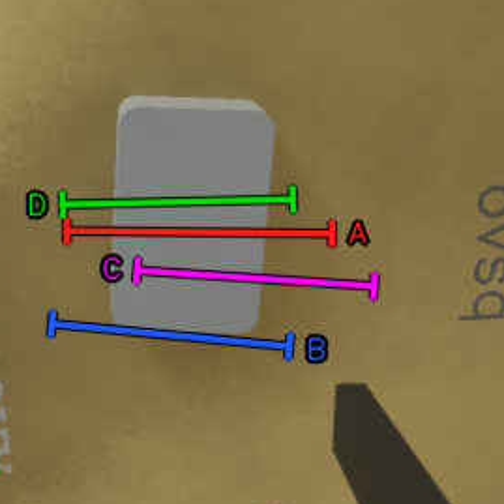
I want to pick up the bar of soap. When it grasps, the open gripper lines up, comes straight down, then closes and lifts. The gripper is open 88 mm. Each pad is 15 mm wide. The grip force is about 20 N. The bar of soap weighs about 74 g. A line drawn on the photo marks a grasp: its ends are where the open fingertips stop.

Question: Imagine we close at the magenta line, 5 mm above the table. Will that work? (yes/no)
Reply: no
